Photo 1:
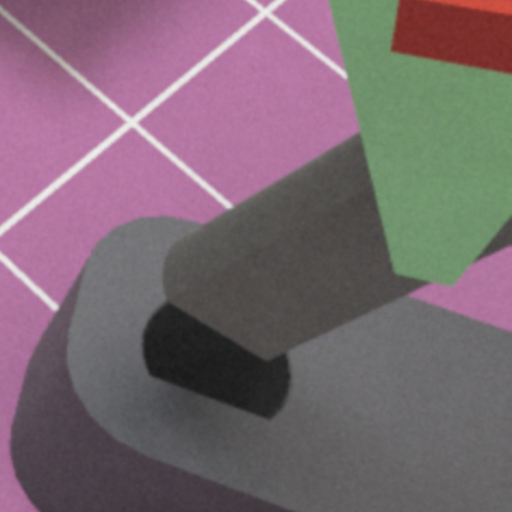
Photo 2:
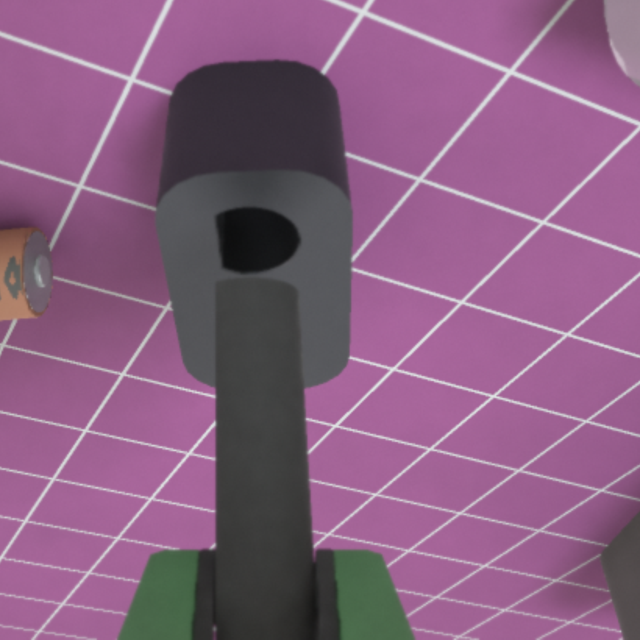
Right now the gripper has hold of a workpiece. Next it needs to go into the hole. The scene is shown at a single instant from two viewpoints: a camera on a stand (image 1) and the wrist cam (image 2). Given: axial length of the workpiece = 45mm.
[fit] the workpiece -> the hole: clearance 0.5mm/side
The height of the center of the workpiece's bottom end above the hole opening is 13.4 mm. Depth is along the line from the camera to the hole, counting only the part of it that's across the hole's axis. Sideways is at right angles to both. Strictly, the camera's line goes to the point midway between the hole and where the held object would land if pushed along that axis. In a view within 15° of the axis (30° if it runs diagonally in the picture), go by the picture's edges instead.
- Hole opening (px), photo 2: (249, 242)
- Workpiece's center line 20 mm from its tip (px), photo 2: (250, 436)
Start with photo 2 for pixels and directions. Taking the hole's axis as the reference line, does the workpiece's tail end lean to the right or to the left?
Right
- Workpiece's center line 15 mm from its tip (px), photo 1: (313, 250)
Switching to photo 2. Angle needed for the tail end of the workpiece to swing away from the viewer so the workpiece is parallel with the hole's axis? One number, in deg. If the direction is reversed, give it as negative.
-17
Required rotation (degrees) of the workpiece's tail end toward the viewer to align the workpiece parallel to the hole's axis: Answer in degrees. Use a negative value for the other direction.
17
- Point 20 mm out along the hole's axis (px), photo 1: (278, 281)
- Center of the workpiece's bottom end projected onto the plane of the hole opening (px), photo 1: (187, 348)
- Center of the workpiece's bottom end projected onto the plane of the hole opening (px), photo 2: (247, 228)
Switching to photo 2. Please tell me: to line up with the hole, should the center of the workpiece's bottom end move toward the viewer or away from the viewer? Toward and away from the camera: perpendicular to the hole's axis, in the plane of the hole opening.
Away
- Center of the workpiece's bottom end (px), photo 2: (247, 296)
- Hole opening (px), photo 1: (217, 358)
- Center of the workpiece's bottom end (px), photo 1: (225, 297)
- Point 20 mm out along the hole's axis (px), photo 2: (248, 347)
